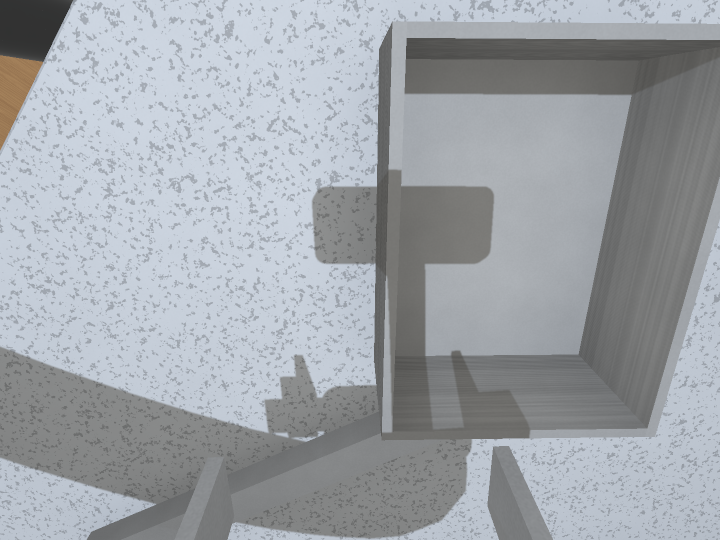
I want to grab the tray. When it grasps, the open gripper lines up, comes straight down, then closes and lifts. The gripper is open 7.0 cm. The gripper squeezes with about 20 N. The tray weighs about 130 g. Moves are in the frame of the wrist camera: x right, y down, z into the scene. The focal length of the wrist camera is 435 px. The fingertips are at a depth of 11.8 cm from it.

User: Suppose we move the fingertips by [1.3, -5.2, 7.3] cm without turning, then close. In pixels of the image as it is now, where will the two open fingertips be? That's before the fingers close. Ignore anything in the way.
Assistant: [309, 283] and [468, 277]

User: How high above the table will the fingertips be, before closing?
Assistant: 1.4 cm

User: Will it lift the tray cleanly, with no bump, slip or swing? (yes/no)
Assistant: yes

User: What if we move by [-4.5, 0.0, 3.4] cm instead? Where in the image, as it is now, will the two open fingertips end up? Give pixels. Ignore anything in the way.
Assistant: [130, 435] and [331, 427]

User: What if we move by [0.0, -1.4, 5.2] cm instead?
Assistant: [270, 383] and [449, 376]

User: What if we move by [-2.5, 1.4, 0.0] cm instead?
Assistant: [138, 535] and [396, 524]

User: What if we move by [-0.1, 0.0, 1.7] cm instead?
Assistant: [245, 456] and [470, 447]
